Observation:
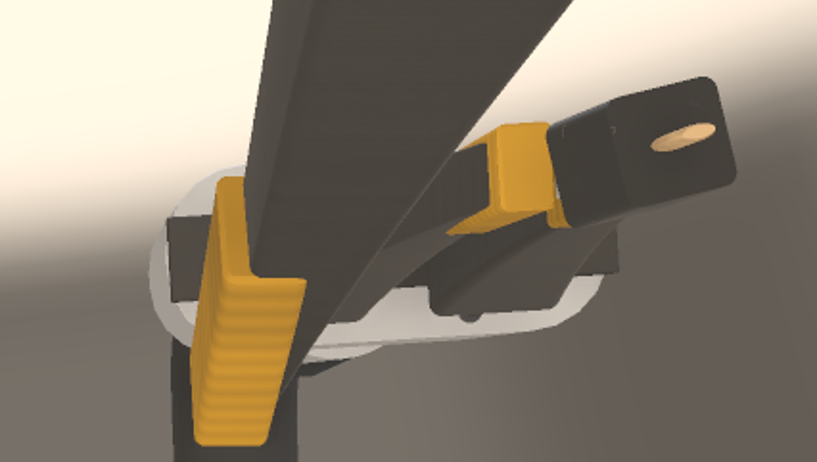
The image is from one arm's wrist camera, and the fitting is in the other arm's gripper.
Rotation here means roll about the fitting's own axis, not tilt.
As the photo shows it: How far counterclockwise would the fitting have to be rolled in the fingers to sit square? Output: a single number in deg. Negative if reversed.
-10
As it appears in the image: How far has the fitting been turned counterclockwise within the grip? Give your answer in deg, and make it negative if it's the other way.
+10
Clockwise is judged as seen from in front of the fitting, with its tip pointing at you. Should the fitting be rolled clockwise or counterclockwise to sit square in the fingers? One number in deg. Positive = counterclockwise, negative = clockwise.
-10
